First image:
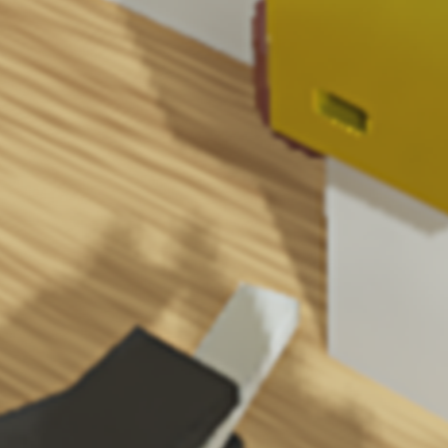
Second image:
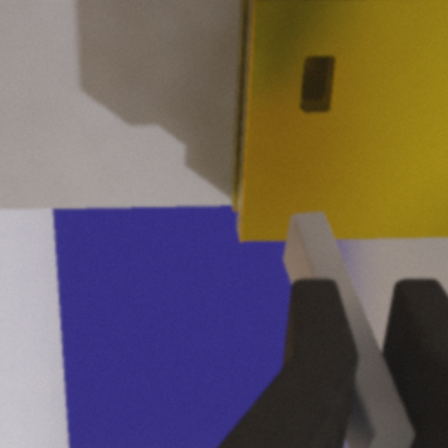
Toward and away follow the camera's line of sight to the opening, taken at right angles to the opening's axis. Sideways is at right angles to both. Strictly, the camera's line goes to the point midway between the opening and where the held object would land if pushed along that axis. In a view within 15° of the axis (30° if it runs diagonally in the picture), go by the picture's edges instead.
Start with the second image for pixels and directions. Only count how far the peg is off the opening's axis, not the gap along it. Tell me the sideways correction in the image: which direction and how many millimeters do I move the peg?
Right, 12 mm
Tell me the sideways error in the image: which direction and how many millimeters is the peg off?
Left, 12 mm
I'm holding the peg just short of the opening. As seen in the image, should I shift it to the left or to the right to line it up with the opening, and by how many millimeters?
To the right, 12 mm
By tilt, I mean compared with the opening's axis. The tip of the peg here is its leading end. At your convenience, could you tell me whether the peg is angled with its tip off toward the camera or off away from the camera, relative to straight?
Toward
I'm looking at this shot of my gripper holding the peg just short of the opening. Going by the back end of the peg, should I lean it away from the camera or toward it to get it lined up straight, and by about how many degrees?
Toward the camera, 14°
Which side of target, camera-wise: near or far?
Far.
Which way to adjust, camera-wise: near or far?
Near.
